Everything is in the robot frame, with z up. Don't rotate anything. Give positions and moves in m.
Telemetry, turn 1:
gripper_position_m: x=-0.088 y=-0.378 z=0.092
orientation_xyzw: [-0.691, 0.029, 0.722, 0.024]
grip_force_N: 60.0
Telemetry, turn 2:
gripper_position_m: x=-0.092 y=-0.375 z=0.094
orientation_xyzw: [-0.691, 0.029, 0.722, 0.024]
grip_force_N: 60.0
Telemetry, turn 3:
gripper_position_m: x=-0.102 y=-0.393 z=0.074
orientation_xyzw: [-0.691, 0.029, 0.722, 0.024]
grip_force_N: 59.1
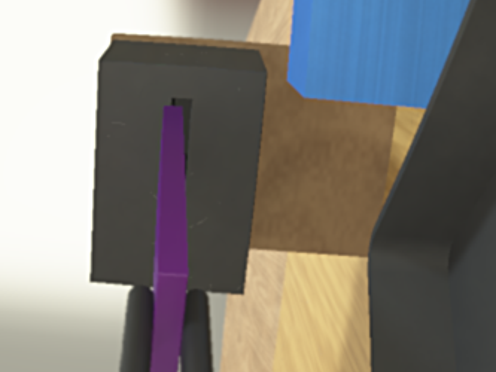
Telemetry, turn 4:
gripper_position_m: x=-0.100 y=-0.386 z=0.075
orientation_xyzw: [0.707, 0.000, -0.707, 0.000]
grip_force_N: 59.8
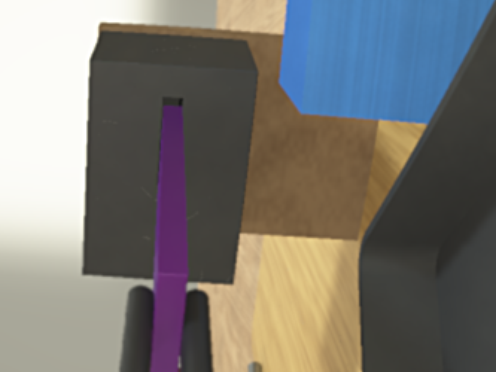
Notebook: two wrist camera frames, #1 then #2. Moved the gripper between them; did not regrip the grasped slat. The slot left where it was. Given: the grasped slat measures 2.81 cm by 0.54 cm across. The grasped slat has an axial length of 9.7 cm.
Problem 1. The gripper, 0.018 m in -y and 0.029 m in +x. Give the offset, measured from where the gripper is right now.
x=0.029 y=-0.018 z=0.000
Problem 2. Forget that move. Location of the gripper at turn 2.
x=-0.092 y=-0.375 z=0.094
